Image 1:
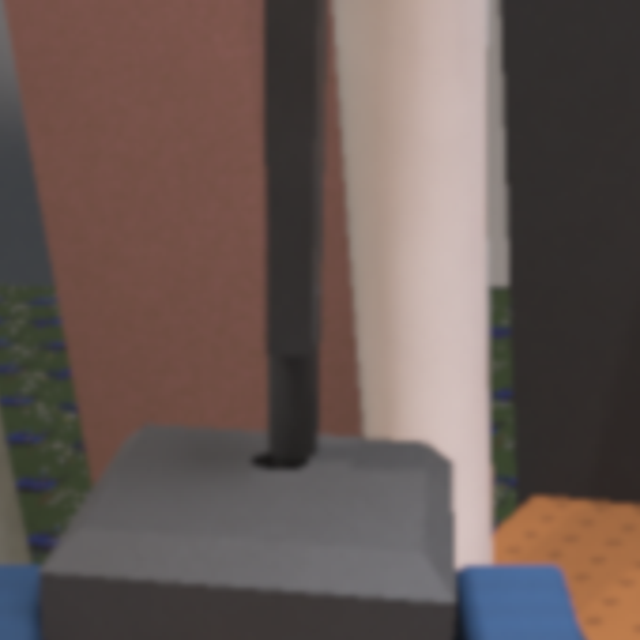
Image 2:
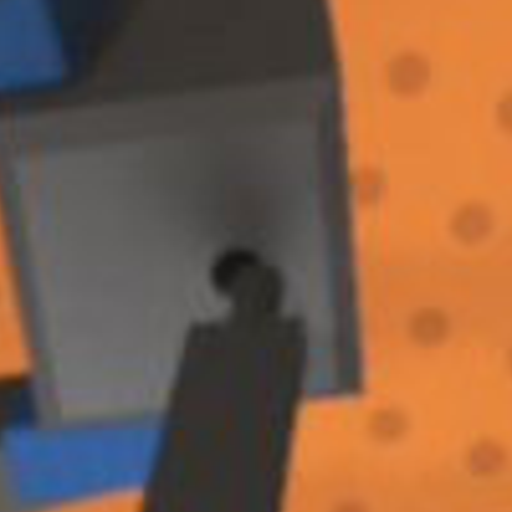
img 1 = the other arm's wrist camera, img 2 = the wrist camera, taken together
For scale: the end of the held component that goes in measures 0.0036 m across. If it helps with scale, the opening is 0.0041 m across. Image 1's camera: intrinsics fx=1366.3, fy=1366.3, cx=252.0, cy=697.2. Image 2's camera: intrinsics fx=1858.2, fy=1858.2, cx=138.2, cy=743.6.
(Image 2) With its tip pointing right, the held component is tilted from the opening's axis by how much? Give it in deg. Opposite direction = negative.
7

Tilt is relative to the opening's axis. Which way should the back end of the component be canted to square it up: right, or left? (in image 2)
It should be canted right.

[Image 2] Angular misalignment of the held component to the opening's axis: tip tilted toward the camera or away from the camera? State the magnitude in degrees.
Away, 1 degree

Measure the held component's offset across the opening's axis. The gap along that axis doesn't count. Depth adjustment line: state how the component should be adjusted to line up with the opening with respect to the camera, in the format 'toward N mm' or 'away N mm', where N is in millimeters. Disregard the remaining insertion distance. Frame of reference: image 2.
toward 0.7 mm

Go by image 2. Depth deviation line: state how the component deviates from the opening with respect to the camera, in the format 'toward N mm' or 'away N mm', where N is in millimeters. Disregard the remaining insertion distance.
away 0.7 mm
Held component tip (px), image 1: (293, 450)
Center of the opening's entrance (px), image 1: (279, 461)
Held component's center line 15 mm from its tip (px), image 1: (295, 239)
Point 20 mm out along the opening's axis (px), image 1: (290, 160)
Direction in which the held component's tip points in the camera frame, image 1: [0.01, 0.81, 0.59]
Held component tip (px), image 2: (260, 284)
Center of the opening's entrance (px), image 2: (238, 274)
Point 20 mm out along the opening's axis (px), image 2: (244, 410)
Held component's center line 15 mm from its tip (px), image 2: (239, 382)
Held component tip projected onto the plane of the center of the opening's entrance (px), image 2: (260, 281)
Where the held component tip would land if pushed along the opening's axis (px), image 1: (293, 455)
